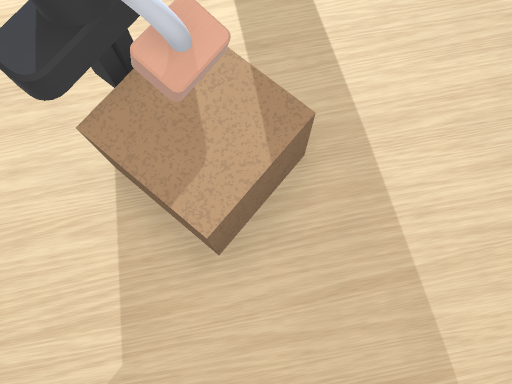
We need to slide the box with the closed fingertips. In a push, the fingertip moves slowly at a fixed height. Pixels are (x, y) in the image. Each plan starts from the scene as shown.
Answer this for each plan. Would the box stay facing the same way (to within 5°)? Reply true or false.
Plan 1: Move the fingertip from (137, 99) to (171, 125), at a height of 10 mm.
true
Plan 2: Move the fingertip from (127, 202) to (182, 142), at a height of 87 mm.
true
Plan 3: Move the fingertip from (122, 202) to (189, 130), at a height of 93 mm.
true
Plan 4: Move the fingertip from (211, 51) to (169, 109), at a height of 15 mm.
false
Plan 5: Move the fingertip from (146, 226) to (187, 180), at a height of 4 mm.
true
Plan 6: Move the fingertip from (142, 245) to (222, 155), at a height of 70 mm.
false
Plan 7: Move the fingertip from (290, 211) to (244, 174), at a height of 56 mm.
true
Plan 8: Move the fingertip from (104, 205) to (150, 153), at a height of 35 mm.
false
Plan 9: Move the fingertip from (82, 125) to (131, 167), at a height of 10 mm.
false
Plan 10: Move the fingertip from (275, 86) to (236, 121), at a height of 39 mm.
true
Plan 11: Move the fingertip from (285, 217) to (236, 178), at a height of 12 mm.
true
